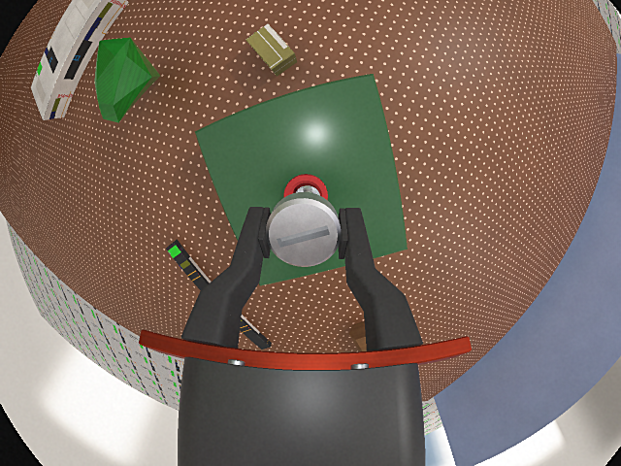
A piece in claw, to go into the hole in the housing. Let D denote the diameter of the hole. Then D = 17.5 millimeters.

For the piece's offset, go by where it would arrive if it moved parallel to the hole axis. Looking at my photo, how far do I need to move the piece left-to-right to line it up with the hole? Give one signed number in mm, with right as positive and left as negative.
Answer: -1.3 mm

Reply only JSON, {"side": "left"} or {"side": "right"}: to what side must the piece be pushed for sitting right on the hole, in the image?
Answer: {"side": "left"}

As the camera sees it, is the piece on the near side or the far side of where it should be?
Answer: the near side
